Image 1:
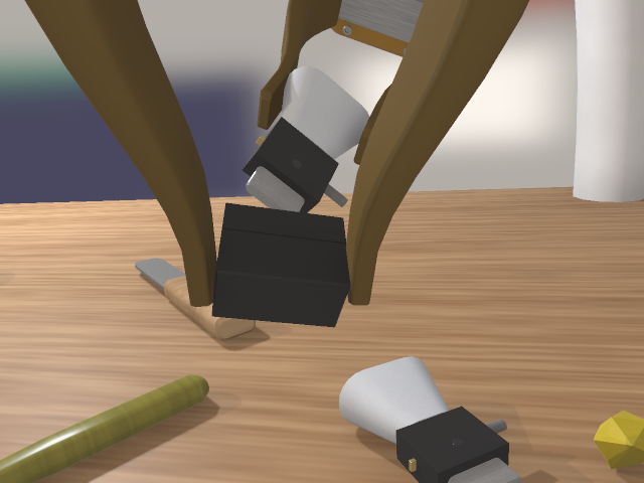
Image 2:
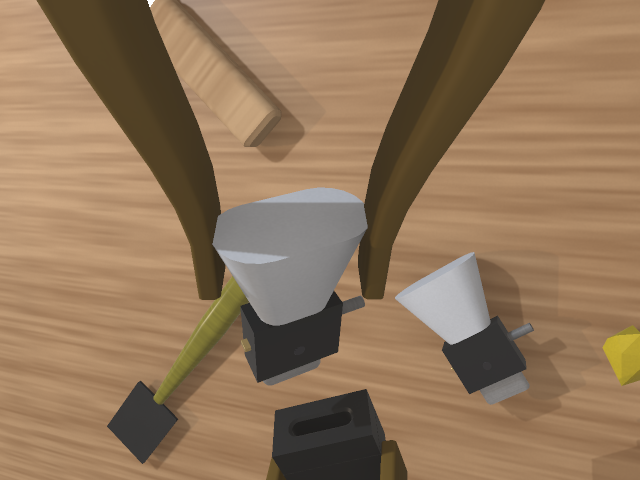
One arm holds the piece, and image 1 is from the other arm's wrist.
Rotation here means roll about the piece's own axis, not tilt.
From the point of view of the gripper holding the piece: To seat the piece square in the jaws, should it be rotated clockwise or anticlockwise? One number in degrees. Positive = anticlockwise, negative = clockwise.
-24

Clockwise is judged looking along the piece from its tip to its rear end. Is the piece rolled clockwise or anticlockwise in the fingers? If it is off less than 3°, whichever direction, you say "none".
Clockwise
